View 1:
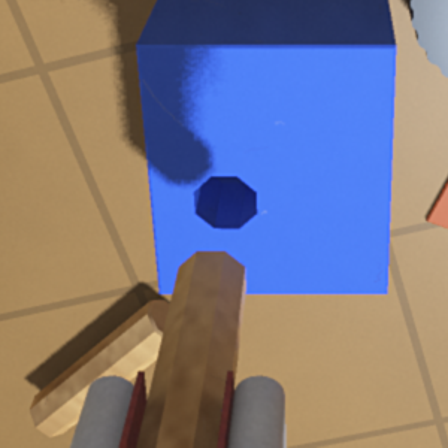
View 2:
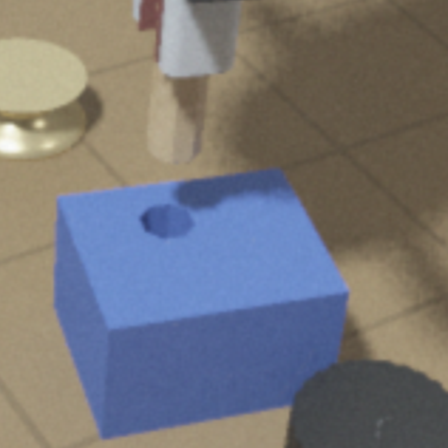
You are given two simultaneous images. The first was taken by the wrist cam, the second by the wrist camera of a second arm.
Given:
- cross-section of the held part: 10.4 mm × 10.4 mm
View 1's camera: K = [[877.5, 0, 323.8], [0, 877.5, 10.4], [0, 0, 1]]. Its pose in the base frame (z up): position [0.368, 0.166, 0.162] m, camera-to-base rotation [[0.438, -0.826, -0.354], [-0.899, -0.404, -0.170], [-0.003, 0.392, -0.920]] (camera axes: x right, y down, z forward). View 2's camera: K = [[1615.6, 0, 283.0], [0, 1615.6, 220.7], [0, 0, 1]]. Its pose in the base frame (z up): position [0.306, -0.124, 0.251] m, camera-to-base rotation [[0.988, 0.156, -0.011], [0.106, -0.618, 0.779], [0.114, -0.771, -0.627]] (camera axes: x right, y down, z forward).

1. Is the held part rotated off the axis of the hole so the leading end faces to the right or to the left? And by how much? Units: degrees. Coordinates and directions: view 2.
0°
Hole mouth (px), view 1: [225, 203]
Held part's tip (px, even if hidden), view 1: [213, 275]
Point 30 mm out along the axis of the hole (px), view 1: [203, 325]
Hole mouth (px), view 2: [167, 221]
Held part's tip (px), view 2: [173, 149]
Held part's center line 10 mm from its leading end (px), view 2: [177, 110]
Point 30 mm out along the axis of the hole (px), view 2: [177, 106]
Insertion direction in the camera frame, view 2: [-0.11, 0.77, 0.63]
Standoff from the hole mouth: 19.1 mm
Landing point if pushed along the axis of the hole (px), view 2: [167, 221]
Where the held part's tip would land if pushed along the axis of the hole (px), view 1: [225, 202]
